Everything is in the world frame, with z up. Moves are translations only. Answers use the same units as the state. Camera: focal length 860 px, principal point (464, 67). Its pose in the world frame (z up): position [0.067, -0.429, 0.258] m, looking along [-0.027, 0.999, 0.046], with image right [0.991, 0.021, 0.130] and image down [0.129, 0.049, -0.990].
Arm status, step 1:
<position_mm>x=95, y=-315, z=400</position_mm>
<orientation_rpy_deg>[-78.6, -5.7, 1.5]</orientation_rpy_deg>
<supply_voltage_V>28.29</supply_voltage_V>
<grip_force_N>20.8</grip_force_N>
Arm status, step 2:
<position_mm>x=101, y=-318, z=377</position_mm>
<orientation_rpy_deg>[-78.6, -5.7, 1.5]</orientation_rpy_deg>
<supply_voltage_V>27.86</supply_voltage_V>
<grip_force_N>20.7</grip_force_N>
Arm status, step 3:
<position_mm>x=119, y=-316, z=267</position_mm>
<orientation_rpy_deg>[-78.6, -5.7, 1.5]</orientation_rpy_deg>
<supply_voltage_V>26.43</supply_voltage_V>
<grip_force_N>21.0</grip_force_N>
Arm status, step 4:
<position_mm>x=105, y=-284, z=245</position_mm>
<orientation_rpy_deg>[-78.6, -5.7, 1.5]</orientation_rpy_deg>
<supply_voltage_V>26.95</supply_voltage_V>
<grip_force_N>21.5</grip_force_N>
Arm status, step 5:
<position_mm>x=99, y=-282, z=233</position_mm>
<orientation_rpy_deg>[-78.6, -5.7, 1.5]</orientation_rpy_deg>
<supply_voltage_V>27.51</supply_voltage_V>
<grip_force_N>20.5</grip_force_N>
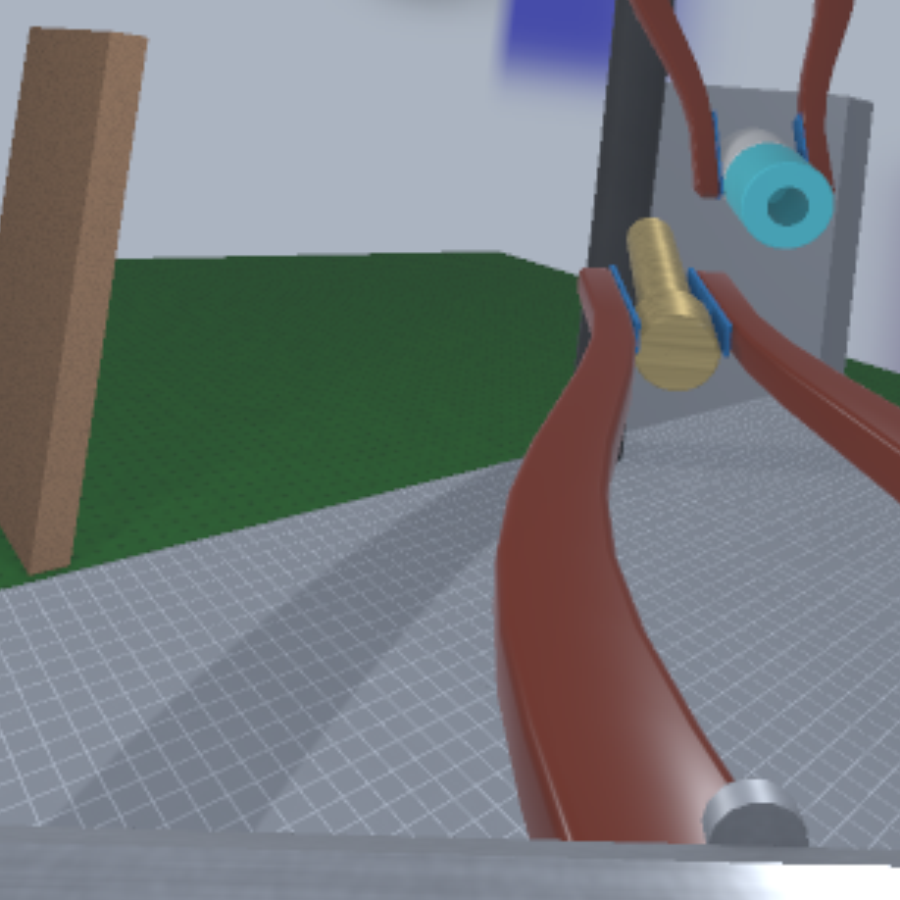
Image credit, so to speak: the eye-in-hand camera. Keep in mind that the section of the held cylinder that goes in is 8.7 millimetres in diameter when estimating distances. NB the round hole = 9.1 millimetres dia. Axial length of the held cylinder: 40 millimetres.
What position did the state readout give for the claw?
x=99, y=-282, z=233
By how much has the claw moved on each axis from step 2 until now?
x=-2, y=36, z=-144
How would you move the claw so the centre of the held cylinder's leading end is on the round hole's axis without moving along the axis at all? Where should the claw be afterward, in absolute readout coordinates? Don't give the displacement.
x=133, y=-282, z=234
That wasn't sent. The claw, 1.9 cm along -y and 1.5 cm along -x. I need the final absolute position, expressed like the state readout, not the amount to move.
x=84, y=-301, z=233
